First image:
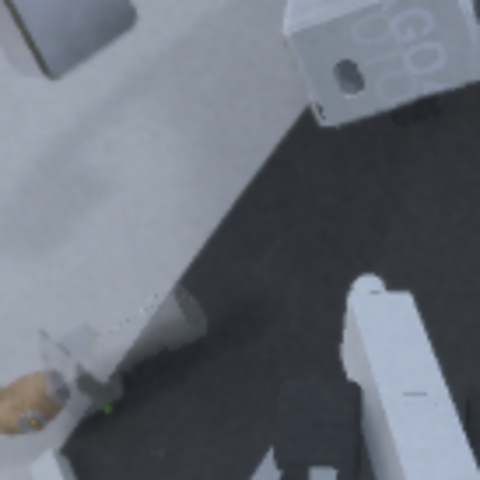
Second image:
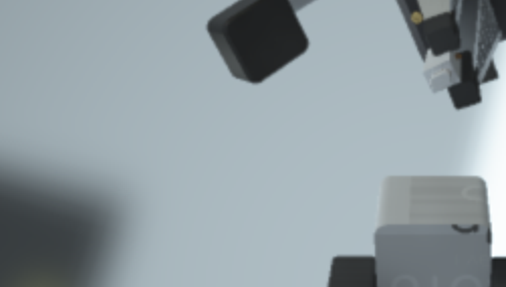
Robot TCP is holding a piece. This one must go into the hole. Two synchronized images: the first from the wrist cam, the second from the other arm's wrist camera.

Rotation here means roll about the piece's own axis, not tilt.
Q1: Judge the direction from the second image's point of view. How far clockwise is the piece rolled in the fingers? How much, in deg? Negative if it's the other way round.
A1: -7
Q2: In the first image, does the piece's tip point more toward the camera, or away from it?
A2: Away
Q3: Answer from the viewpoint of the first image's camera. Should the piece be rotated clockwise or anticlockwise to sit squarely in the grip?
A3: Anticlockwise
